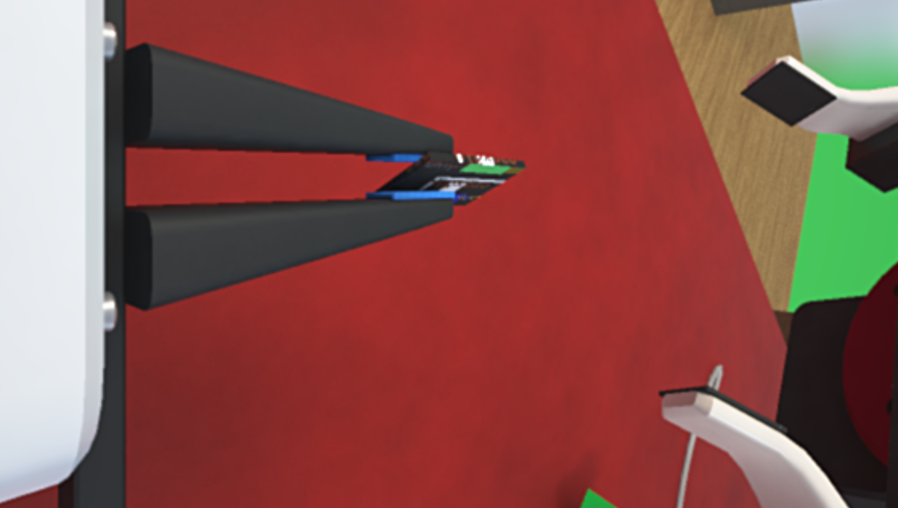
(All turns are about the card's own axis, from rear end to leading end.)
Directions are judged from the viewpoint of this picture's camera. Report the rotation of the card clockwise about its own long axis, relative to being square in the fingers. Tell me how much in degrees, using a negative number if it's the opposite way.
-25
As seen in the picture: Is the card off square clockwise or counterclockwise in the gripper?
Counterclockwise
